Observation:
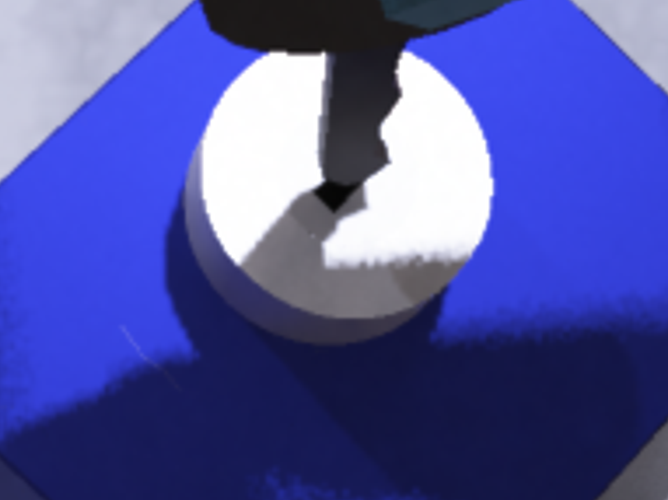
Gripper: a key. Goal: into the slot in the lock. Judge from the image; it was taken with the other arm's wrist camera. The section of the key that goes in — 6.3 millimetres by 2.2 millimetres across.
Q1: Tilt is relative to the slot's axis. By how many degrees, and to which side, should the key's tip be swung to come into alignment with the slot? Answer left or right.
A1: 8 degrees, left
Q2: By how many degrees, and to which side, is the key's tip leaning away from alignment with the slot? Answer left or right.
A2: 8 degrees, right
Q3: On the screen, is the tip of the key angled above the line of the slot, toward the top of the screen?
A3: No
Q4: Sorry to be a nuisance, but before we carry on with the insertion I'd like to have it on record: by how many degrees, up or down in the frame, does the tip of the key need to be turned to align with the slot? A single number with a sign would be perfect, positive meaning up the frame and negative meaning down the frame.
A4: +7°
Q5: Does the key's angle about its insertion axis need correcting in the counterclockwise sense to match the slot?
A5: Yes.
